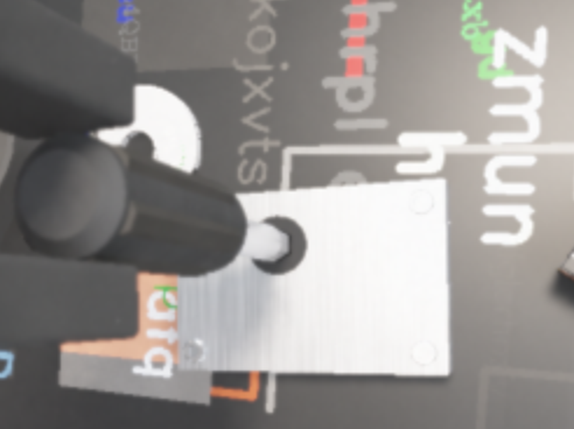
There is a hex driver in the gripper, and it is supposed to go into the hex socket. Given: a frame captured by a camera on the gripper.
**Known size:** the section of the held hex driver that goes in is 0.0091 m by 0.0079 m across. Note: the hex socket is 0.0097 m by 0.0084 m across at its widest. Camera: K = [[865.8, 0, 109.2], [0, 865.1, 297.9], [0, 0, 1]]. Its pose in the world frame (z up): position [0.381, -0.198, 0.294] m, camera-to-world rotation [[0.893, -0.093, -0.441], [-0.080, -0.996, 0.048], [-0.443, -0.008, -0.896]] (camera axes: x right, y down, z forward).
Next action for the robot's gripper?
It's lined up and straight, so guide it straight in.

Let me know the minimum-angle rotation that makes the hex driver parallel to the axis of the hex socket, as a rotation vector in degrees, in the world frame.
[0, 0, 0]

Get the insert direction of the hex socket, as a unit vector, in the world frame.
[0.00, 0.00, -1.00]

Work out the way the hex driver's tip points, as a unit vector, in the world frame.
[0.00, 0.00, -1.00]
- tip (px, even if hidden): (274, 244)
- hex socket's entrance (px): (276, 245)
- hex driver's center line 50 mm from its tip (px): (212, 230)
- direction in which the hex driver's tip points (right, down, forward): [0.44, 0.01, 0.90]
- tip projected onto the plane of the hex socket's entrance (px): (277, 245)
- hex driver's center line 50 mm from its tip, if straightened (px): (212, 230)
